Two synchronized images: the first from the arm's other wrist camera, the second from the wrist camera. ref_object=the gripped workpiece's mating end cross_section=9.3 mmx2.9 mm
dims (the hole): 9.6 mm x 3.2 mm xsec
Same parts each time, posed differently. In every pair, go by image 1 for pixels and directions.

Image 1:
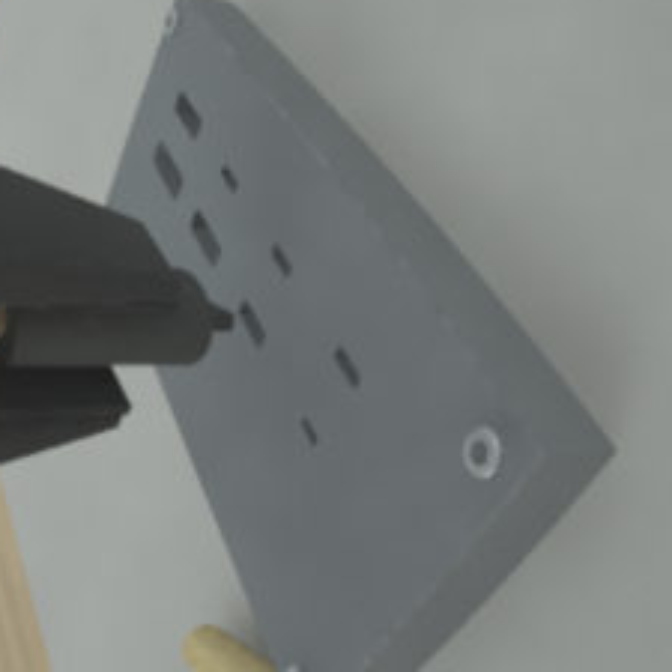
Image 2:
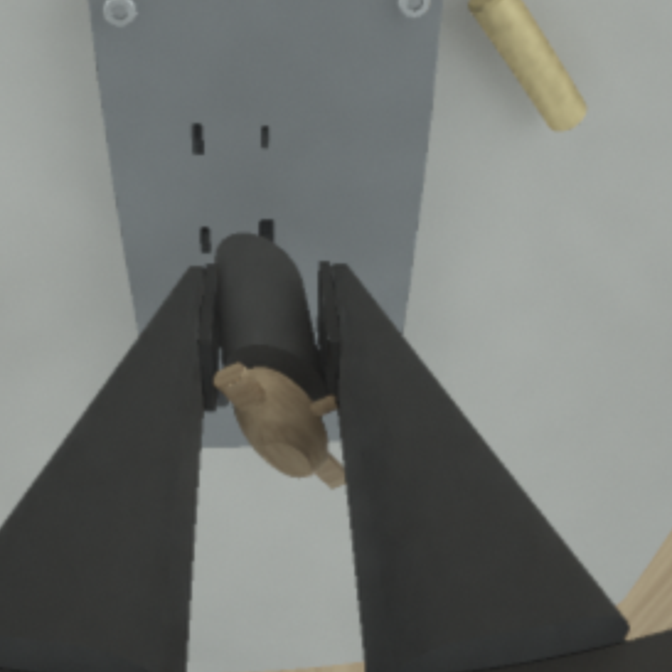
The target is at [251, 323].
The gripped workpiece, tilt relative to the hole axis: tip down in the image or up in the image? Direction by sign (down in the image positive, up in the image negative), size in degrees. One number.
-3
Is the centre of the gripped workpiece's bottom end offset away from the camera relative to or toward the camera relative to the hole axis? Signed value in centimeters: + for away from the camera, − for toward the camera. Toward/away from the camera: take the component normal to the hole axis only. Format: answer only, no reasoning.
-0.26
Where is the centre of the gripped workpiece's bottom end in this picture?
[221, 316]

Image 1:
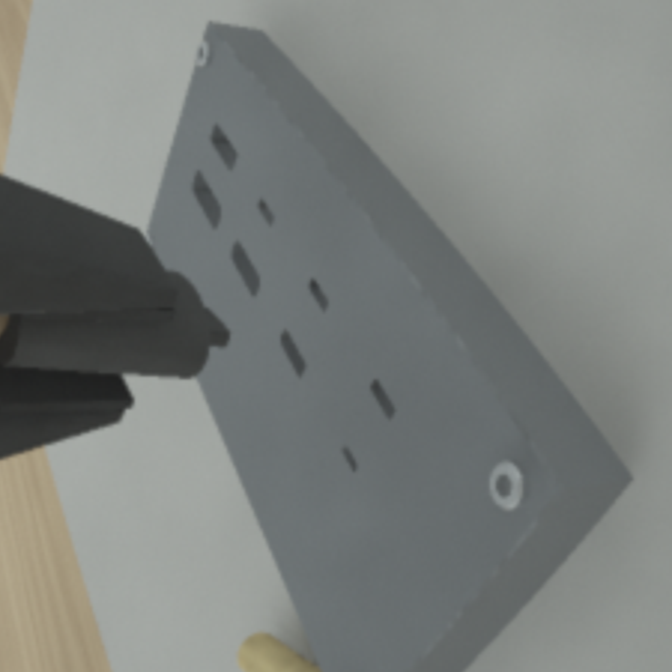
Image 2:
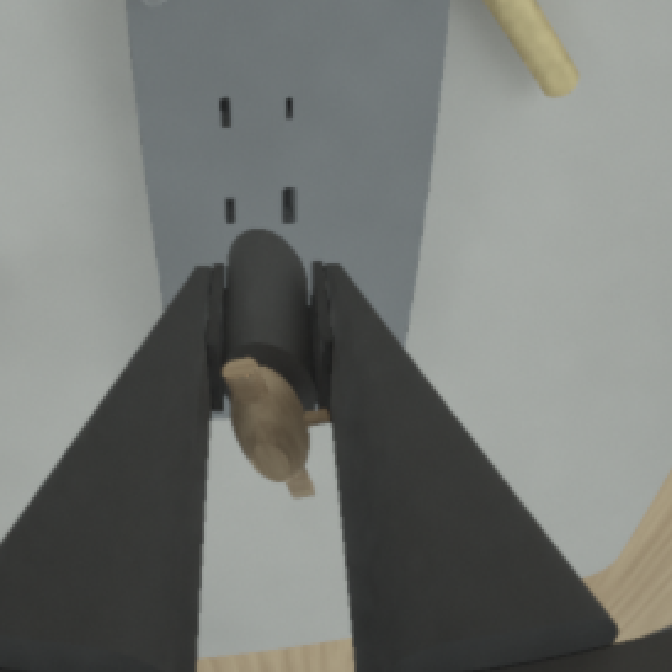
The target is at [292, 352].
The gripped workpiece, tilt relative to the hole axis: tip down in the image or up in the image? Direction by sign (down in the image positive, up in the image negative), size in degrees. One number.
4
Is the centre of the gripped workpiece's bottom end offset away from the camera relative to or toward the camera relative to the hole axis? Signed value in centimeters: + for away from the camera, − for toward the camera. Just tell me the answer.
-0.51
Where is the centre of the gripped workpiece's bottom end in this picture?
[217, 327]

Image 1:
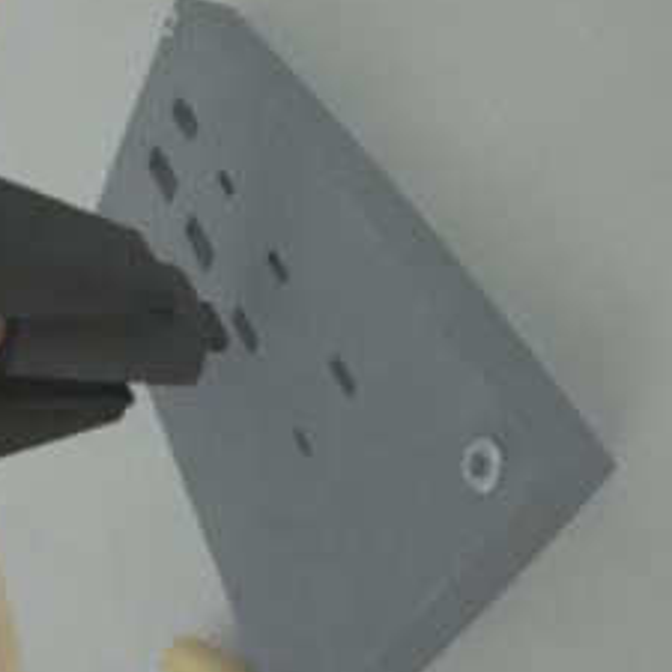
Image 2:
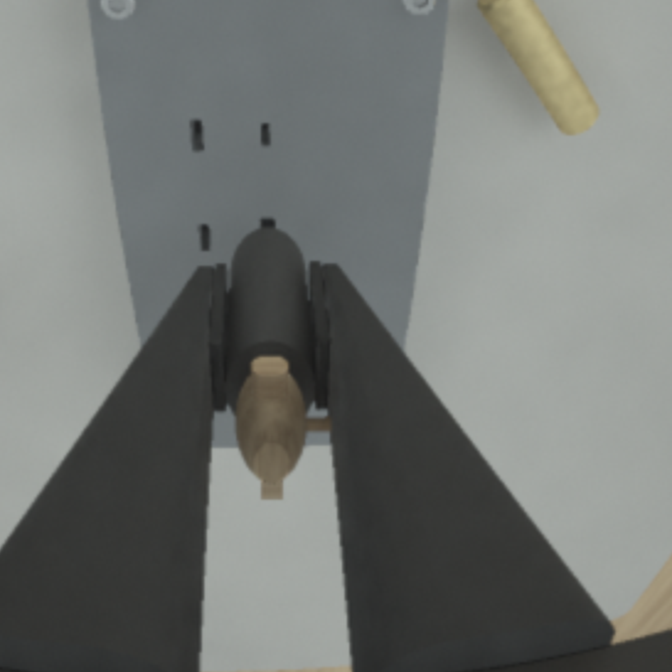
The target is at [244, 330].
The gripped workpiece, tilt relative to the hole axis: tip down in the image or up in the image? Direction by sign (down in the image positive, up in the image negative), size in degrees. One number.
0
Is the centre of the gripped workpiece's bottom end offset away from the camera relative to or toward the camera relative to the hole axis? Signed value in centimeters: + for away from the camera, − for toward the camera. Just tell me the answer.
0.00
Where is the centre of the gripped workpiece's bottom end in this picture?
[217, 327]

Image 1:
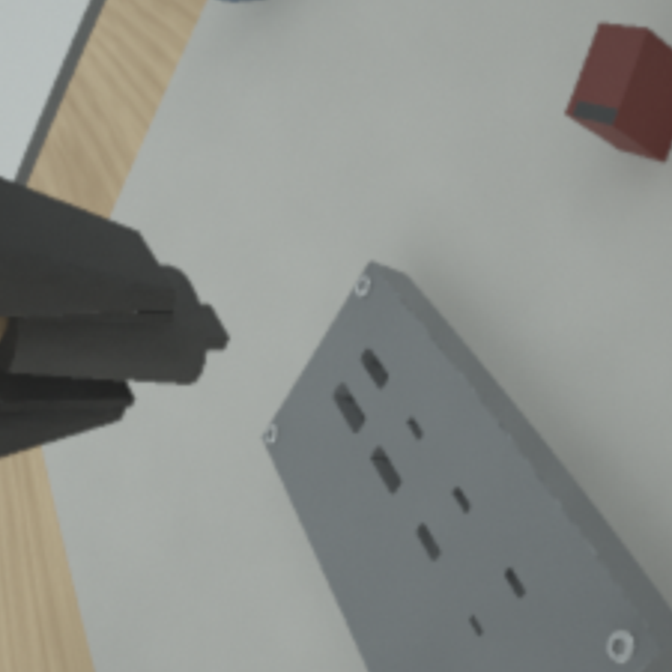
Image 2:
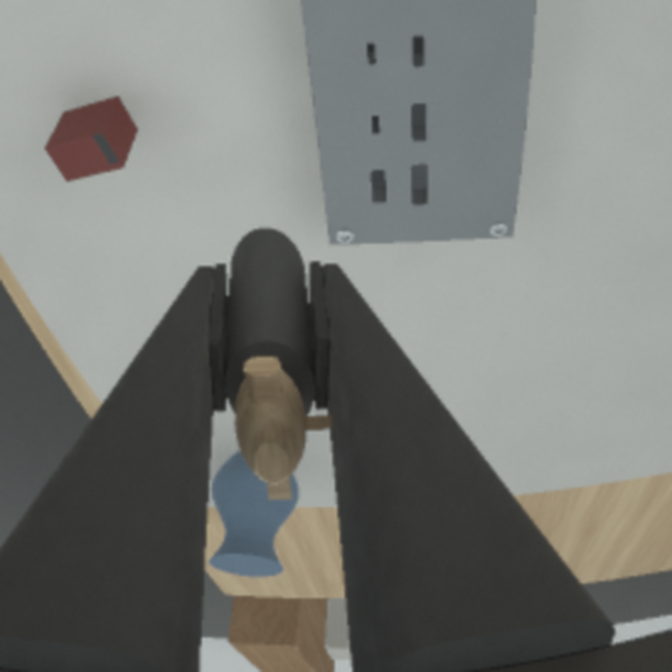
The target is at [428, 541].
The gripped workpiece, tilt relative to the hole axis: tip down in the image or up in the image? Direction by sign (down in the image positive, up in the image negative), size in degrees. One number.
-10
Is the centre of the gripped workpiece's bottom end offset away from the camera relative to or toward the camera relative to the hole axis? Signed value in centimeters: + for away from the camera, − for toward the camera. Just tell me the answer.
-1.74
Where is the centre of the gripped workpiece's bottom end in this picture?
[217, 327]

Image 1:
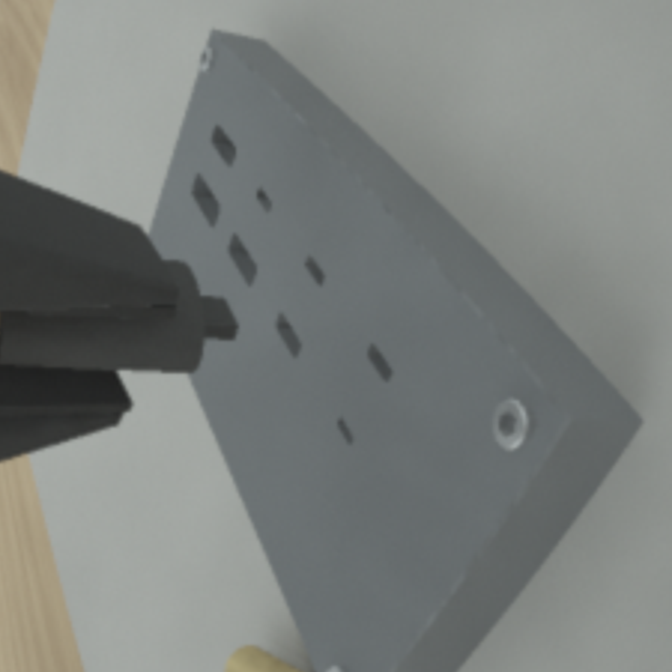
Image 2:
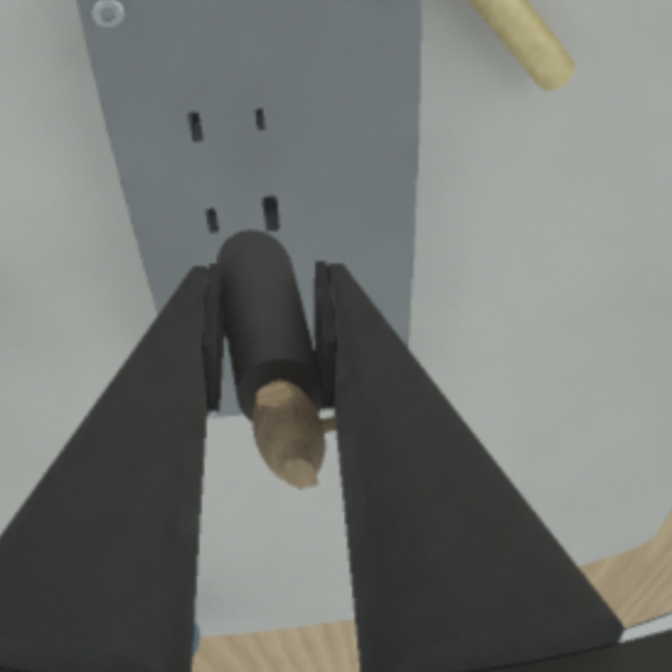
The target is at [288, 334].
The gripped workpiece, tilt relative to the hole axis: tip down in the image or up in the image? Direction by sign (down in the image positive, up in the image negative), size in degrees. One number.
-1
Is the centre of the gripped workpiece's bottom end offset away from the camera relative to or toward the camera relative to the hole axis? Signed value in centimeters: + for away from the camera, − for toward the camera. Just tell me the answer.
-0.61
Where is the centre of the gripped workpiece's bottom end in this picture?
[229, 318]

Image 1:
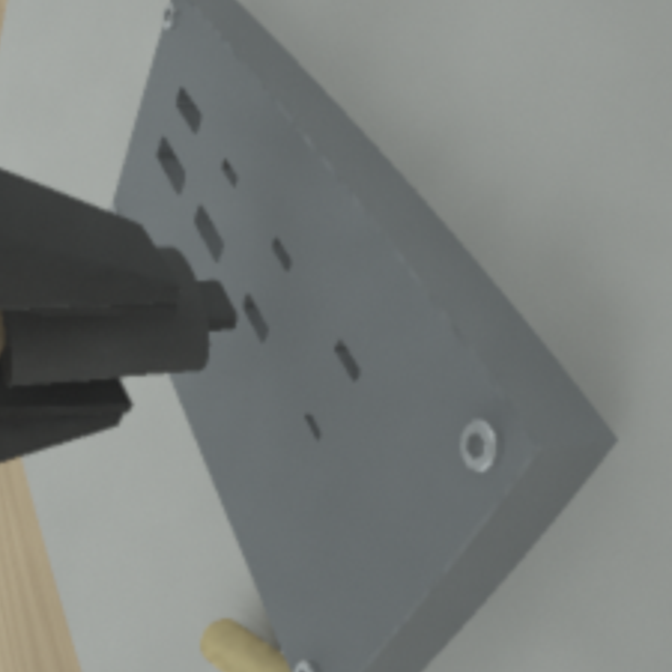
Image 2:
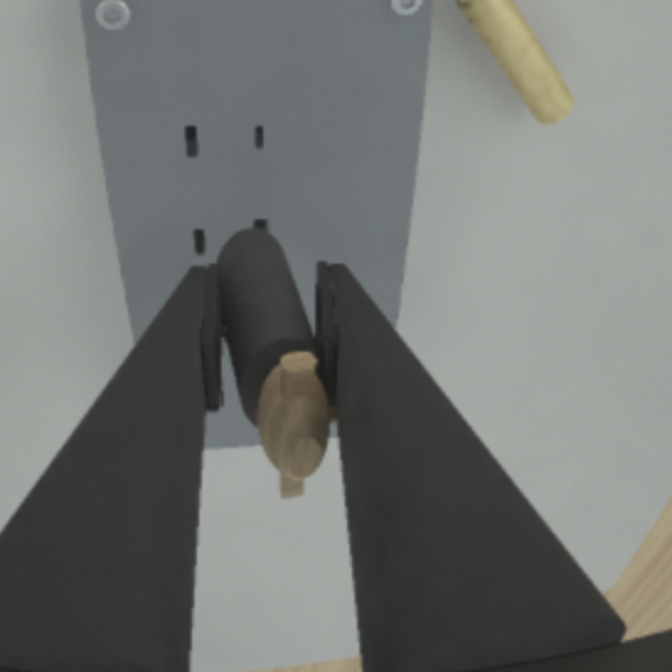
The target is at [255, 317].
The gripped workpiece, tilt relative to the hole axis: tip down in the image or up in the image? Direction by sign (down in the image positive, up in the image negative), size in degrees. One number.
-5
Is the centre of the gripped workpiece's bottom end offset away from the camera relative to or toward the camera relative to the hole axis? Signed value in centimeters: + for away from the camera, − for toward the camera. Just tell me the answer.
-0.38
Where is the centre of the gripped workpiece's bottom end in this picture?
[226, 304]
